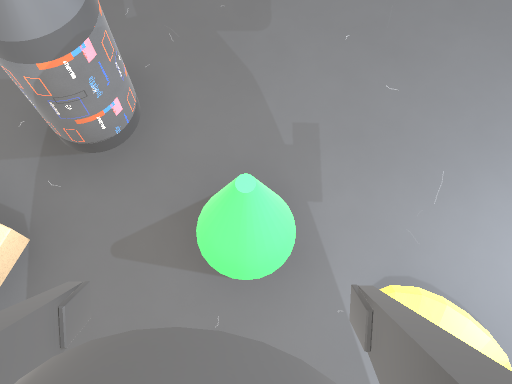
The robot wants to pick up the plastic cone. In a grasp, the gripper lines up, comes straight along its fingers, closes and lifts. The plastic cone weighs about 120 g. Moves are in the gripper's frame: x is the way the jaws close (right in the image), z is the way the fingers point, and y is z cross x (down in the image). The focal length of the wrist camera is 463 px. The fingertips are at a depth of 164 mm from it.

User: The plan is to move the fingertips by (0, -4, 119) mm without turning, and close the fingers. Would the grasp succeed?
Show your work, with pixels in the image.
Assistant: Open fingertips: (157, 218) and (308, 220)
Their height above the table: 42 mm
Way in: clear.
The fingers overlap it by 25 mm from their tips.
Width at the pads: 38 mm
Once gripped, the pads press on it about 20° from head-on.
Weight: about 120 g
Center of mass: (246, 219)
The pads can hold that.
Answer: Yes

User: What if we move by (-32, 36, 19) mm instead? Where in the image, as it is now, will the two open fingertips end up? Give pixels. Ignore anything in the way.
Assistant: (30, 364) and (256, 366)

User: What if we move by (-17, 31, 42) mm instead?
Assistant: (87, 327) and (290, 329)

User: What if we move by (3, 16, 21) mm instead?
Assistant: (117, 316) and (344, 319)

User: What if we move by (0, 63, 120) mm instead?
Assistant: (160, 320) and (305, 322)

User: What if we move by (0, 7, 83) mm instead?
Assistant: (145, 251) and (316, 253)

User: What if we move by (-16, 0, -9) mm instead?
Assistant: (34, 308) and (308, 312)

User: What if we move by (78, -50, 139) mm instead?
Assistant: (286, 142) and (429, 144)
